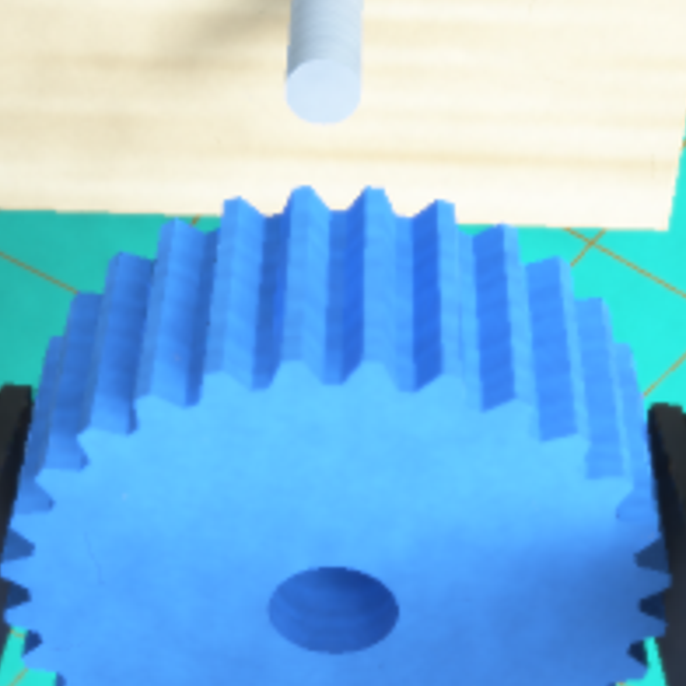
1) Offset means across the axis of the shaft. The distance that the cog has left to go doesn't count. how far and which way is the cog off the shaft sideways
2 mm right
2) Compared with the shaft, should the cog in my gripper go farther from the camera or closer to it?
It should go closer to the camera.
